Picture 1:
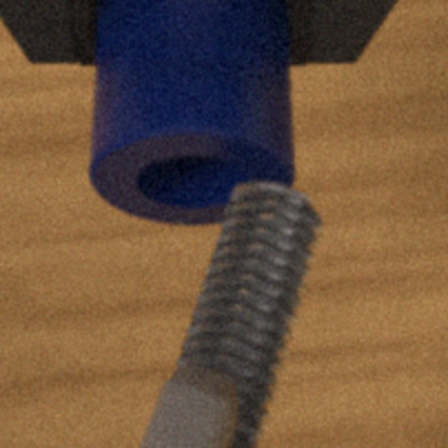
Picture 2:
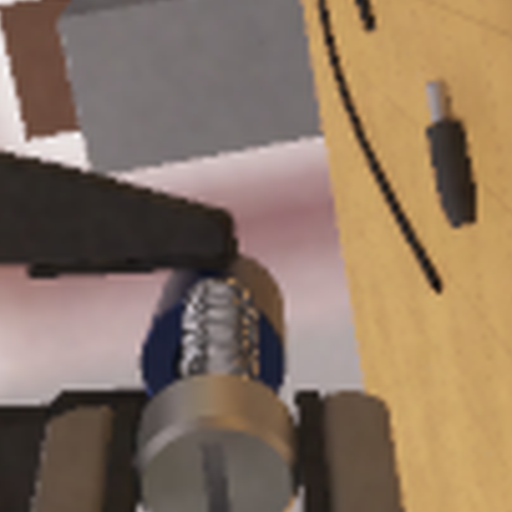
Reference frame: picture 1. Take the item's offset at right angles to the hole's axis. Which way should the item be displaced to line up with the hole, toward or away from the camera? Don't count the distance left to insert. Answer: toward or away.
toward
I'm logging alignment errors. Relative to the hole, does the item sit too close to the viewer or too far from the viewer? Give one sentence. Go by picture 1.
It sits too far from the viewer.
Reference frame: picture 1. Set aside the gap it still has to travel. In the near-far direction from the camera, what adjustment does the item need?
Move it nearer the camera.
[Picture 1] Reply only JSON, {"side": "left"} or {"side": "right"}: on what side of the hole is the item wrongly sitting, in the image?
{"side": "right"}
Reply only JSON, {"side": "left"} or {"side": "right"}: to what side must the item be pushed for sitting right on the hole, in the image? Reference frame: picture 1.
{"side": "left"}
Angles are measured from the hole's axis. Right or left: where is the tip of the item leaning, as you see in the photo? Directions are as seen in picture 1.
right
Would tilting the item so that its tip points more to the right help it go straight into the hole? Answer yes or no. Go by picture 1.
no
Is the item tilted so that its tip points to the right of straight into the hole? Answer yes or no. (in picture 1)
yes
